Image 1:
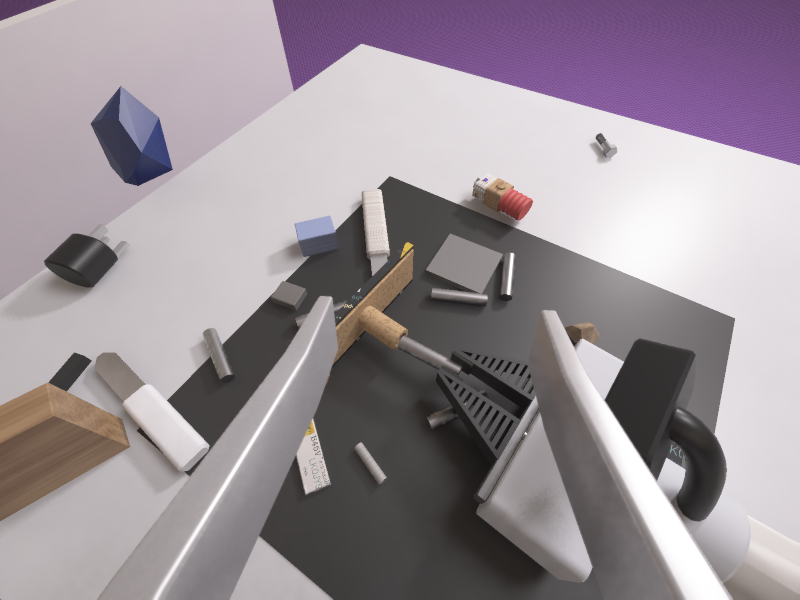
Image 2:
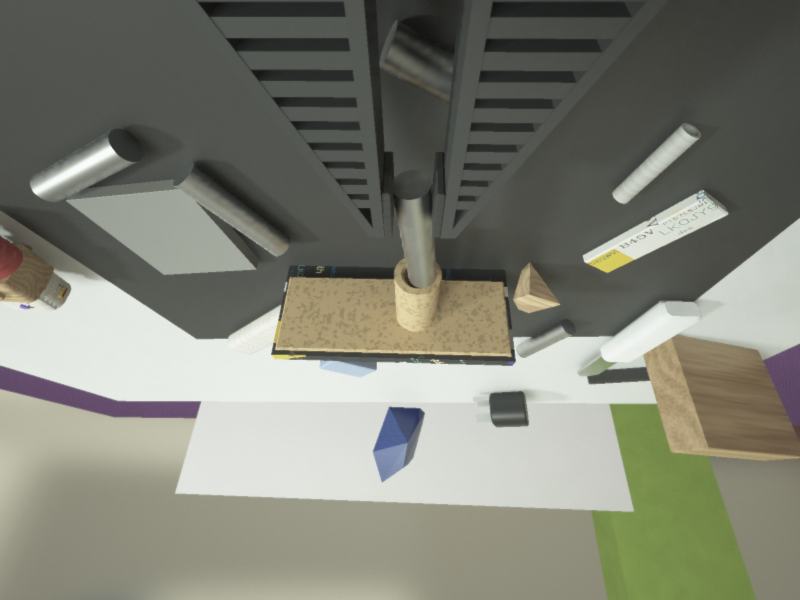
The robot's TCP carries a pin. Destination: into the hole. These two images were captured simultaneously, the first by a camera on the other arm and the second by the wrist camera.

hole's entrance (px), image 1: x=400, y=340
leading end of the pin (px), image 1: x=401, y=341
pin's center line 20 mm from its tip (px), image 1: x=425, y=354
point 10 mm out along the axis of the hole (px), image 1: x=411, y=347
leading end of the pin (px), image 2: x=422, y=275
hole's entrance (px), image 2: x=417, y=274
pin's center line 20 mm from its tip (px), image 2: x=418, y=244
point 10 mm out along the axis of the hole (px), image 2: x=418, y=259
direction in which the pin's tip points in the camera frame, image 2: [0.12, 0.46, 0.88]
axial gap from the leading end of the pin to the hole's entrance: 2 mm
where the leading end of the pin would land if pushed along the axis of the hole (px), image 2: x=422, y=278
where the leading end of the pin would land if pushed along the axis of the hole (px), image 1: x=399, y=340

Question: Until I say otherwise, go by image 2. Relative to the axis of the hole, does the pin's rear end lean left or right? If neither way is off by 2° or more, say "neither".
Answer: left

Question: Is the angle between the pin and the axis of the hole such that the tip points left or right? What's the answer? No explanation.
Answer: right

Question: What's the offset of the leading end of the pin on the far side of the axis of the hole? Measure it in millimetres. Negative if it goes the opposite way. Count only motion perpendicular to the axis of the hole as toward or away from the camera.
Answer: -2
